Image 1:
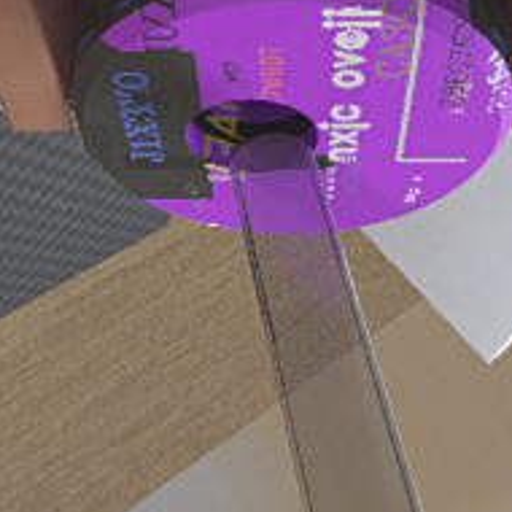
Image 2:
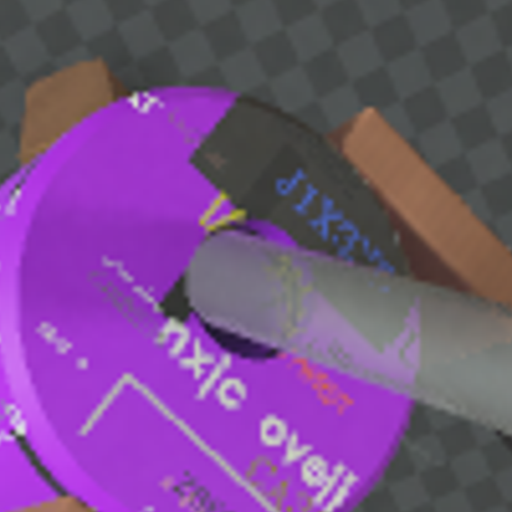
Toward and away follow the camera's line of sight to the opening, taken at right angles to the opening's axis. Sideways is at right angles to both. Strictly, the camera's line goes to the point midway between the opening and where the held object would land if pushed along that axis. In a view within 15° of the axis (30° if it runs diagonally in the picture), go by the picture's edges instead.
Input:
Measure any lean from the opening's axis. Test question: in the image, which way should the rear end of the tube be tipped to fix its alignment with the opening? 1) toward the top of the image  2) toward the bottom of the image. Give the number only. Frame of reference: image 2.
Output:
1

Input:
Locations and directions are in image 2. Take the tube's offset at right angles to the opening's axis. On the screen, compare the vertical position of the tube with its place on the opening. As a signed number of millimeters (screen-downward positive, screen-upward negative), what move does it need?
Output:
+2 mm

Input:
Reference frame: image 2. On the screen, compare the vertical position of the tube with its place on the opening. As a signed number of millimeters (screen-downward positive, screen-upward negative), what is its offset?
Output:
-2 mm

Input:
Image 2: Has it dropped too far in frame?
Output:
No

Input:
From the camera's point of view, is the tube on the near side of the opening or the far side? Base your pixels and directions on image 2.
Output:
The near side.

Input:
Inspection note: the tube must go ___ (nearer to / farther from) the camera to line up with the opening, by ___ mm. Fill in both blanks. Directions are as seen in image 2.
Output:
Farther from, 3 mm

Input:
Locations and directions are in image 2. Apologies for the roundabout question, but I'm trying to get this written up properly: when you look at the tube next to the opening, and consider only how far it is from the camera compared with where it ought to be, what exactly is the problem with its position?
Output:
It's too close to the camera
